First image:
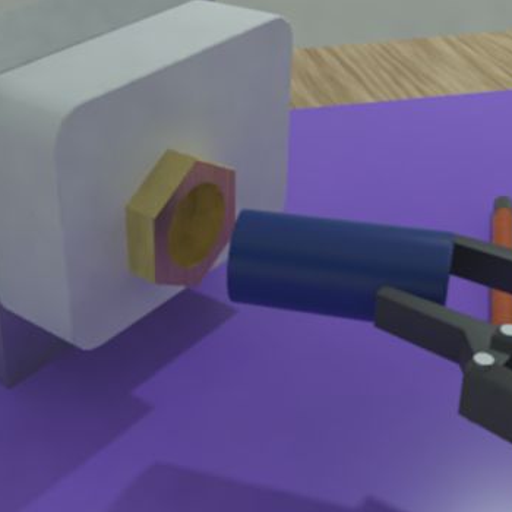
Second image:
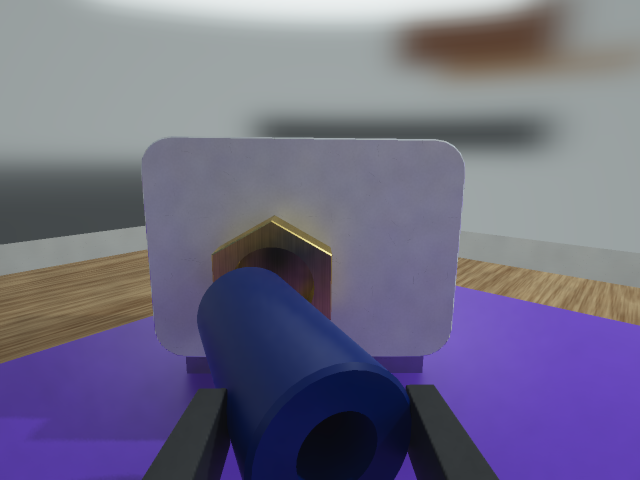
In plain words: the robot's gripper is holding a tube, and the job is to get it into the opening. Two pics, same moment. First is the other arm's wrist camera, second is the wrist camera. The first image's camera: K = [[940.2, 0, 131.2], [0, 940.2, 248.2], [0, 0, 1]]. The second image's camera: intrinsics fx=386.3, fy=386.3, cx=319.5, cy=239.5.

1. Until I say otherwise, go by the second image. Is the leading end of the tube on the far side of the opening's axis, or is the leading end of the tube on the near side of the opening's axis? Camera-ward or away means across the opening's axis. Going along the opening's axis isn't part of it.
far side

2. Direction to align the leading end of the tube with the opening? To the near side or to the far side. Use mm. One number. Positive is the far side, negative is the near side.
-2.7

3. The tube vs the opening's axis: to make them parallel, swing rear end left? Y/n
yes

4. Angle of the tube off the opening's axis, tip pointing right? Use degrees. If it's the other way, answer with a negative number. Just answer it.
-20

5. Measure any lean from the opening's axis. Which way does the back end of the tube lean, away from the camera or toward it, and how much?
Toward the camera, 9 degrees.
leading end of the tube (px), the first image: (239,255)
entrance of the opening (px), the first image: (197,225)
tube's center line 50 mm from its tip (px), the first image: (403,276)
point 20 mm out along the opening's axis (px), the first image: (246,244)
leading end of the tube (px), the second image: (247,314)
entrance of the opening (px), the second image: (272,288)
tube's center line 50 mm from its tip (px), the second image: (308,407)
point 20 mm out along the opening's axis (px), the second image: (266,309)
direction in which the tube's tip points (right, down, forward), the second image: [-0.40, -0.18, 0.90]
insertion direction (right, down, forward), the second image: [-0.02, -0.21, 0.98]
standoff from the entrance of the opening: 21.1 mm
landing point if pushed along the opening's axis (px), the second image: (257,290)
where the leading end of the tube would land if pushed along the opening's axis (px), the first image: (187,234)
